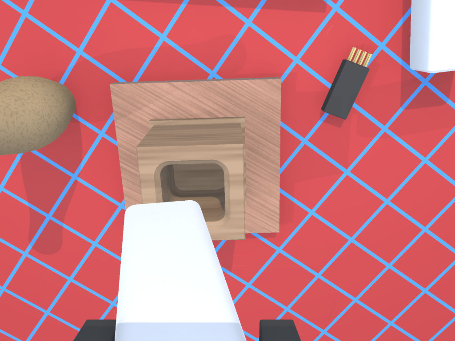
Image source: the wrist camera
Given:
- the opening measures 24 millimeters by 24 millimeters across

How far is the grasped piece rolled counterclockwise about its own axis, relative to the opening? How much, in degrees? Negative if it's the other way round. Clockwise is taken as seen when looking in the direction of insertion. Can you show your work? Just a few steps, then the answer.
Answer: Across its tip, its midline runs from (130, 237) to (197, 231)
Matched to the opening, that would run from (130, 238) to (197, 230)
So it's rolled about 2° clockwise
Final answer: -2

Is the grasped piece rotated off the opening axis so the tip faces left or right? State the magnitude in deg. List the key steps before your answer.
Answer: Tip at (164, 234)
30 mm back along its center line: (172, 295)
If it were straight, that would be at (144, 296)
The difference has a component of 25.9 px right
At about 4.34 px/mm, that's 25.9 / 4.34 = 6.0 mm
Its rear end leans asin(6.0 / 30) = 12° that way, so its tip points left
Final answer: Left, 12°
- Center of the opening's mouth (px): (192, 195)
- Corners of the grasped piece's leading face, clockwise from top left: (127, 207), (196, 201), (198, 259), (133, 267)
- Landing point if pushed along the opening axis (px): (177, 194)
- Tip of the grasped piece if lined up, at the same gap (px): (184, 235)
